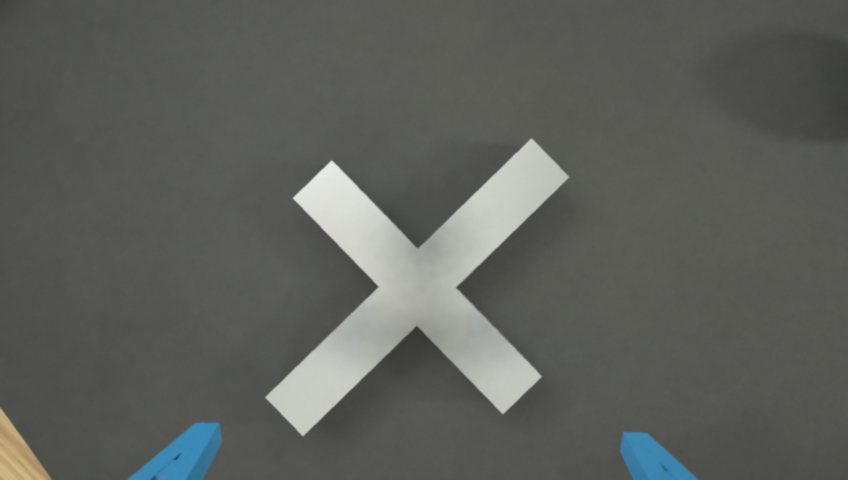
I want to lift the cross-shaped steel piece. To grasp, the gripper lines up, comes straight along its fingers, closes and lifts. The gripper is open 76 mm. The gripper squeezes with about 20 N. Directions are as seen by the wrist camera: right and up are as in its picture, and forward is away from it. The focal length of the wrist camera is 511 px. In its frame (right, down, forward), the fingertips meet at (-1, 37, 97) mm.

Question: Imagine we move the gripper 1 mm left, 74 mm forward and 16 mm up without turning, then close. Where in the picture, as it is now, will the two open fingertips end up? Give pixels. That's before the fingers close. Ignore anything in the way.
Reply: (306, 302) and (533, 307)

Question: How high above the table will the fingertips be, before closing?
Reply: 24 mm

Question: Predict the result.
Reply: The fingers miss it, and close on air.

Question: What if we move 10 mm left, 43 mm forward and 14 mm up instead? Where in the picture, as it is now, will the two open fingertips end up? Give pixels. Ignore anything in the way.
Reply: (245, 320) and (523, 326)

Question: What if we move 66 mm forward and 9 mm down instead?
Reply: (302, 383) and (541, 388)

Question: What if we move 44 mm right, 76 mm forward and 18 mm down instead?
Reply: (439, 399) and (664, 404)

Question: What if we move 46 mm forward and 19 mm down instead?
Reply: (286, 437) and (558, 443)

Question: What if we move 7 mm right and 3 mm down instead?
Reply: (255, 447) and (656, 456)

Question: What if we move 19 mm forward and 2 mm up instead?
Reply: (253, 391) and (588, 399)

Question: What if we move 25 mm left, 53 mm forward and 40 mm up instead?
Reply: (207, 228) and (466, 234)

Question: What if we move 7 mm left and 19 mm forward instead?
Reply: (222, 401) and (558, 408)
